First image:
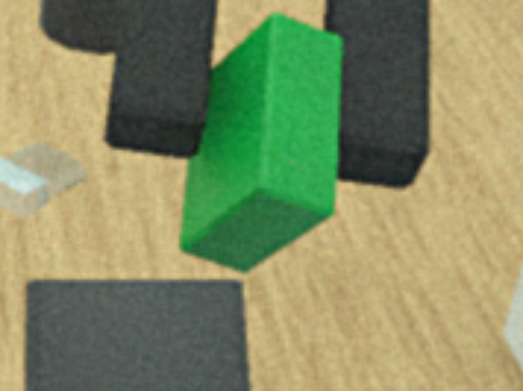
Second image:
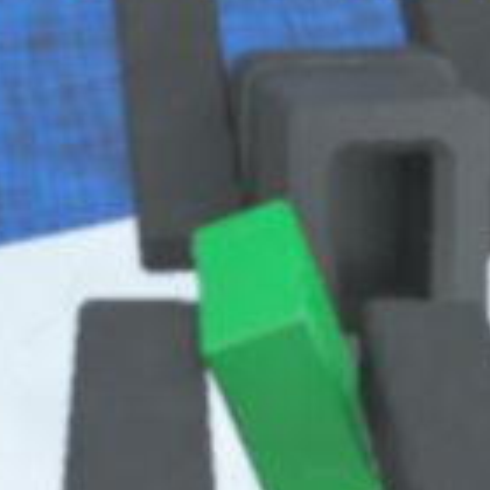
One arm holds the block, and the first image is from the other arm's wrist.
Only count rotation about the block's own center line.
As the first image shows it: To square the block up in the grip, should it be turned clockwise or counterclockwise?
Counterclockwise
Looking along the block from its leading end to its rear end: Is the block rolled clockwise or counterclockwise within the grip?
Clockwise
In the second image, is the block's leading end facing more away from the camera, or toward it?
Away
